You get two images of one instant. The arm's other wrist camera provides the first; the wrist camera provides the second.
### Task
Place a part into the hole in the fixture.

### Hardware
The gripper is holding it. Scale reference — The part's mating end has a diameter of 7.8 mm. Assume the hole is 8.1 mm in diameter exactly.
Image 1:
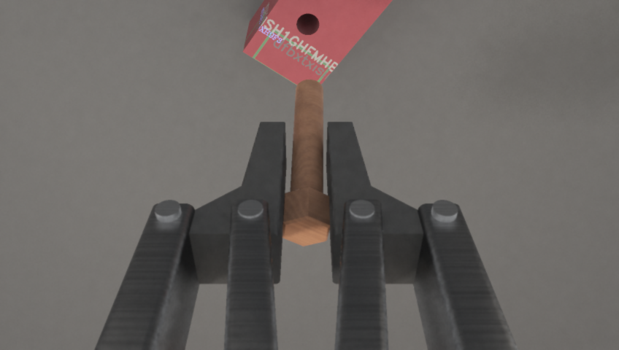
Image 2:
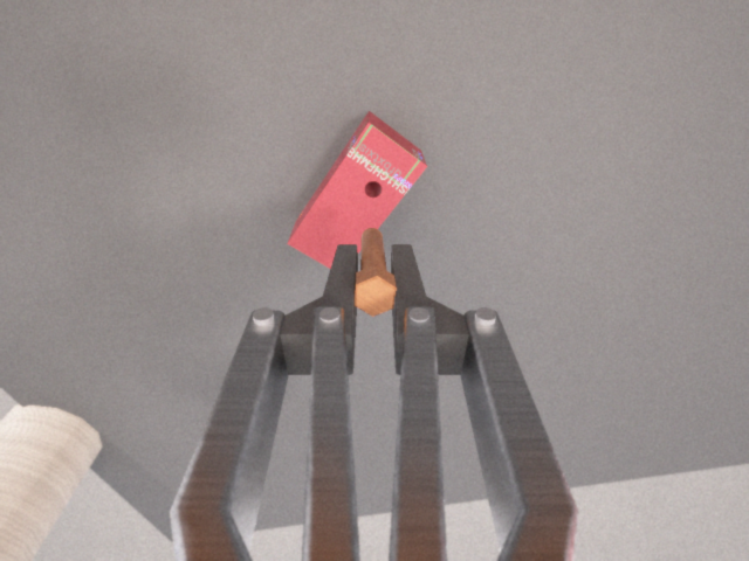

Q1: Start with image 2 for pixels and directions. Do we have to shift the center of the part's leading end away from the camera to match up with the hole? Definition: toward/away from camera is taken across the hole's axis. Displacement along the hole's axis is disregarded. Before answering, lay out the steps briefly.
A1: Image 2: tip at (372, 237), hole at (373, 189)
Image 1: tip at (309, 88), hole at (307, 24)
Let g be the gap along the axis, d the offset away from image 2's camera, and s the offset to the right in image 2
s ≈ -0.6 mm
In image 2 it looks 17.0 mm out along the axis: 0.35 g + 0.94 d = 17.0
In image 1 it looks 17.5 mm out along the axis: 0.41 g - 0.91 d + 0.01 s = 17.5
Solving: g = 45.4 mm, d = 1.2 mm
So: no

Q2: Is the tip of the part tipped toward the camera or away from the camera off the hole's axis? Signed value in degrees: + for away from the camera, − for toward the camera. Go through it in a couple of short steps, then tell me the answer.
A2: If it were straight, the part would be seen about 27° from end-on
It's seen about 18° from end-on
Its rear end leans 27 - 18 = 9° toward the camera, so its tip points away from the camera
So: 9
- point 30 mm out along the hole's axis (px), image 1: (307, 65)
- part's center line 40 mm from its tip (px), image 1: (306, 201)
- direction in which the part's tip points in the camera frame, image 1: [0.02, -0.75, 0.66]
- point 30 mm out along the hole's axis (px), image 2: (373, 216)
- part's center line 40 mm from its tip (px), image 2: (374, 283)
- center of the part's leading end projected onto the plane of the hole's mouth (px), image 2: (371, 192)
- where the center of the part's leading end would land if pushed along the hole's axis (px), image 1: (309, 21)
